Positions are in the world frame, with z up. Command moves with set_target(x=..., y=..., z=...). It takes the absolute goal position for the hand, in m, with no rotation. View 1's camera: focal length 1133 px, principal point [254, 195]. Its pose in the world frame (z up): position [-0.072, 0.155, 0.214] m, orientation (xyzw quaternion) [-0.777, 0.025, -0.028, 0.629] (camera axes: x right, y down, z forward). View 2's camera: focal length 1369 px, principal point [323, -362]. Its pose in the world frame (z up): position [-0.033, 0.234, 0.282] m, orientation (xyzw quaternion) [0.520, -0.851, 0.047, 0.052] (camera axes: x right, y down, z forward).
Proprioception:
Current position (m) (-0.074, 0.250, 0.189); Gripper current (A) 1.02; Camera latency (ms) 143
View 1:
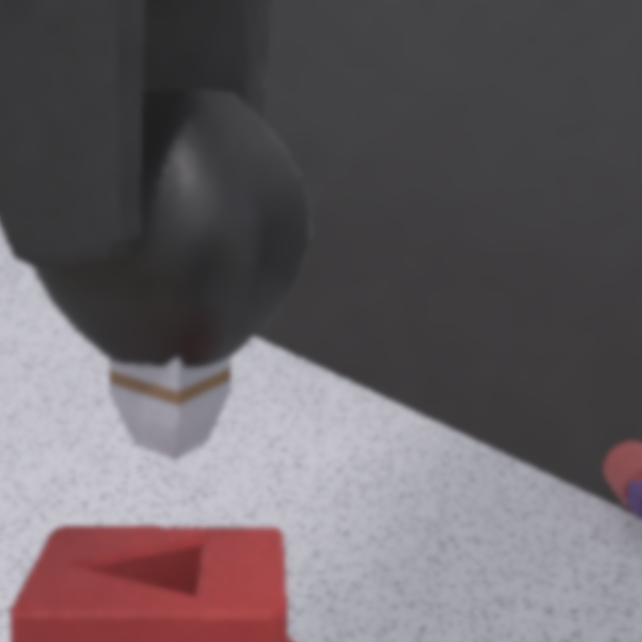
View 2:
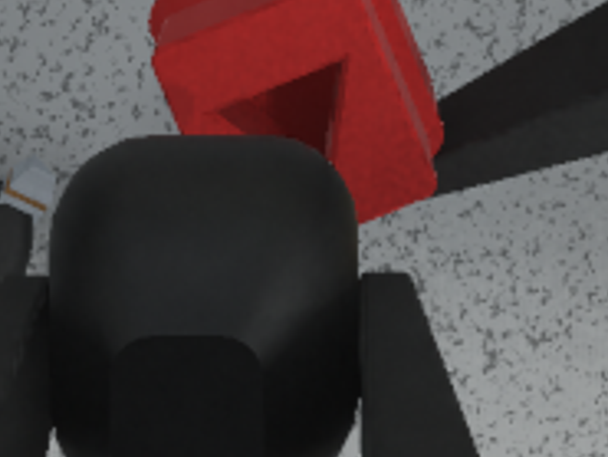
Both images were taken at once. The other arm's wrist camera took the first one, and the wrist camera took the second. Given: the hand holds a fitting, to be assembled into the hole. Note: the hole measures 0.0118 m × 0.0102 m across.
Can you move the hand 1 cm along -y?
set_target(x=-0.074, y=0.240, z=0.189)

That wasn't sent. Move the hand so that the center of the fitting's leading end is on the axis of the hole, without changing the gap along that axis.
set_target(x=-0.075, y=0.245, z=0.190)
